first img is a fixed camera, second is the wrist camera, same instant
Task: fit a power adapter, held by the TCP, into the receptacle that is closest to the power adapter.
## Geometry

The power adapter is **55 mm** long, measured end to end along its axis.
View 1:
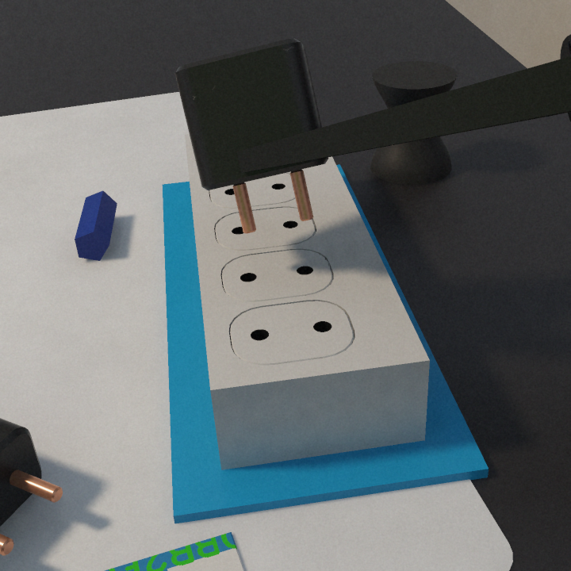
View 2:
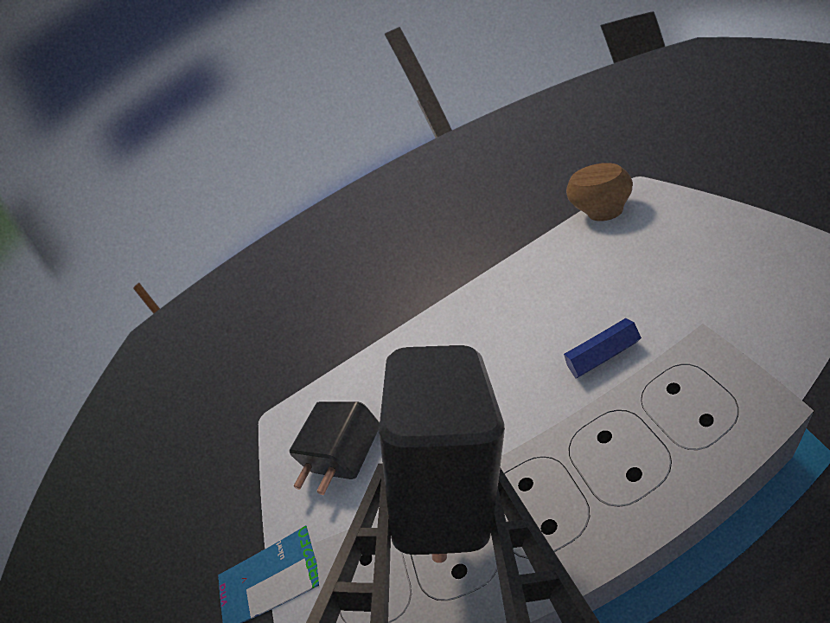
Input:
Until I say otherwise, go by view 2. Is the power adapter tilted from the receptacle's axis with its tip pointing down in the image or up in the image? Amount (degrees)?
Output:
Down, 12 degrees
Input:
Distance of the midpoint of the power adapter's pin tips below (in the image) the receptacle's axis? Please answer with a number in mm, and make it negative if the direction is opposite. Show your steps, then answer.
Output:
Tip at (437, 532), receptacle at (451, 548)
Gap along the axis ≈ 16.9 mm
Pushed straight in, it lands at (457, 550)
Its miss has a component of 3.5 px down in the image
Scale that way ≈ 2.62 px/mm
Offset = 3.5 / 2.62 = 1.3 mm
So: +1.3
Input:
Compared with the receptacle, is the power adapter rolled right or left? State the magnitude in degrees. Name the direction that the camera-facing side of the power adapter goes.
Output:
Left, 11 degrees
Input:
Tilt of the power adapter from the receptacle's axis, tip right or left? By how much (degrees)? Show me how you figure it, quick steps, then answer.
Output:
Tip at (437, 532)
50 mm back along its center line: (437, 399)
If it were straight, that would be at (346, 446)
The difference has a component of 82.0 px right
At about 4.14 px/mm, that's 82.0 / 4.14 = 19.8 mm
Its tail end leans asin(19.8 / 50) = 23° that way, so its tip points left
So: Left, 23 degrees
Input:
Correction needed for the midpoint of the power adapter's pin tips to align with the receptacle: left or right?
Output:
Left
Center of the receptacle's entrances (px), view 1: (276, 273)
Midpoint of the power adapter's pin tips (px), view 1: (278, 226)
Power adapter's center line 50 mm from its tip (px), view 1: (243, 71)
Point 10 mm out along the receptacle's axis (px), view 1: (274, 248)
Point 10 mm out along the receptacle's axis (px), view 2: (439, 538)
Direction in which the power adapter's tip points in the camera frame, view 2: [0.03, 0.92, 0.38]
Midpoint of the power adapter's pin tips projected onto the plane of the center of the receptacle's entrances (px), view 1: (281, 270)
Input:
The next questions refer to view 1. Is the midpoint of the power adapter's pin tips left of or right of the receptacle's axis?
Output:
Right
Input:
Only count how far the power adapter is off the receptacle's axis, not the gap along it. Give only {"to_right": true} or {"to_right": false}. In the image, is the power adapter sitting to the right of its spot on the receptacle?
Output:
{"to_right": true}
